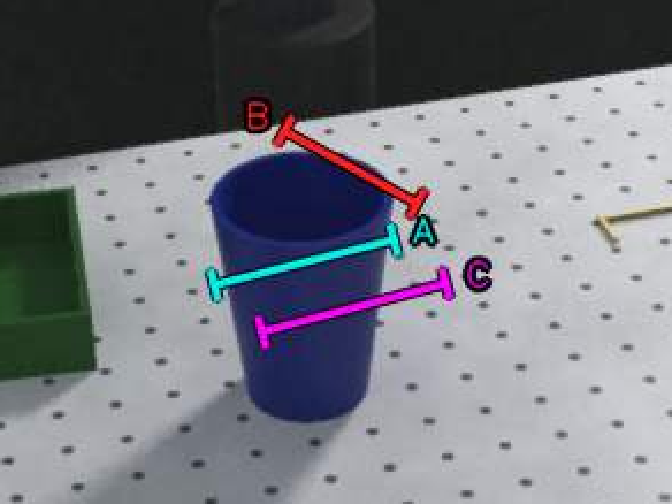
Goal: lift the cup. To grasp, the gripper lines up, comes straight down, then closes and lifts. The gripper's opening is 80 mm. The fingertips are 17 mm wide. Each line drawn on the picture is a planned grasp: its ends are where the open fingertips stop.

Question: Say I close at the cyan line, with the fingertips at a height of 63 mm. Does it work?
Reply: Yes
